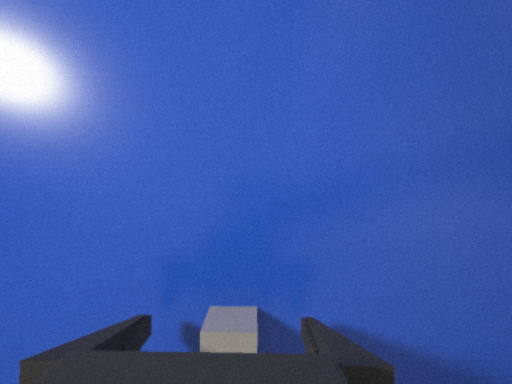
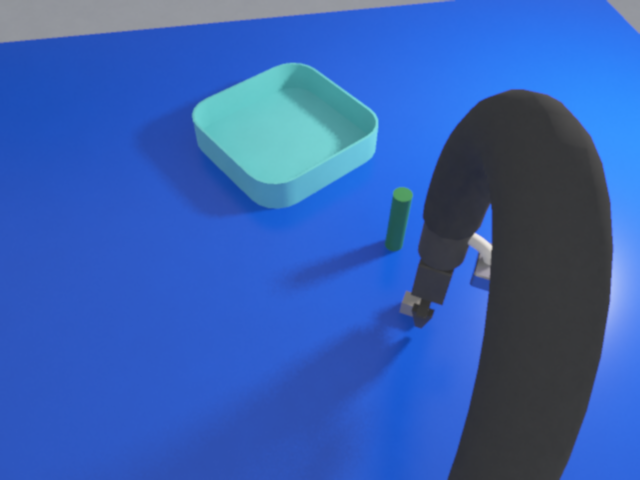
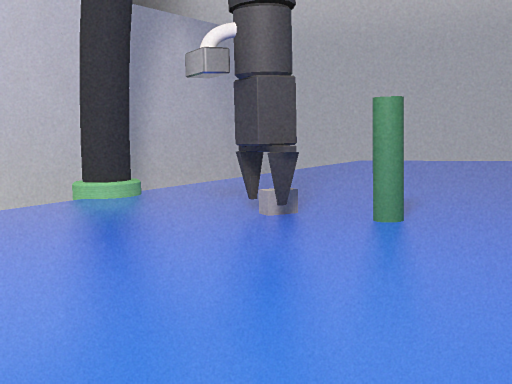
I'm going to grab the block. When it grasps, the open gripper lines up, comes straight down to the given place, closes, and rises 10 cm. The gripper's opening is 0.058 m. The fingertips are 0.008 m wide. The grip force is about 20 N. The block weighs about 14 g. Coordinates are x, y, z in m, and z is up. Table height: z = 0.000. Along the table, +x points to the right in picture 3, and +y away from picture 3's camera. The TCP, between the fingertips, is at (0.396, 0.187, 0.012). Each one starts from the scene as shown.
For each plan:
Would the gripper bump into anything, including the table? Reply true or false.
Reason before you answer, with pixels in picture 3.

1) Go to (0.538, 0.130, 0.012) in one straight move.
Path of the gripper's tip: (266, 201) to (431, 205)
Height above the table: 0.012 m to 0.012 m
After 0.024 m, a finger hits the block at (279, 188).
Answer: true

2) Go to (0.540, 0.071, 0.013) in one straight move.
Path of the gripper's tip: (266, 201) to (456, 213)
Height above the table: 0.012 m to 0.013 m
After 0.019 m, a finger hits the block at (272, 188).
Answer: true

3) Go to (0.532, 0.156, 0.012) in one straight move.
Path of the gripper's tip: (266, 201) to (416, 202)
Height above the table: 0.012 m to 0.012 m
After 0.028 m, a finger hits the block at (284, 187).
Answer: true
